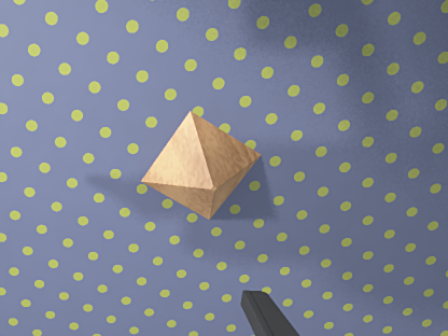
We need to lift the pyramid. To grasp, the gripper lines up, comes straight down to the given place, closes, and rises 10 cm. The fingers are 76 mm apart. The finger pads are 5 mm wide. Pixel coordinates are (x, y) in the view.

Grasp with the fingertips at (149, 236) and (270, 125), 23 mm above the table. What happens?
The fingers miss it, and close on air.
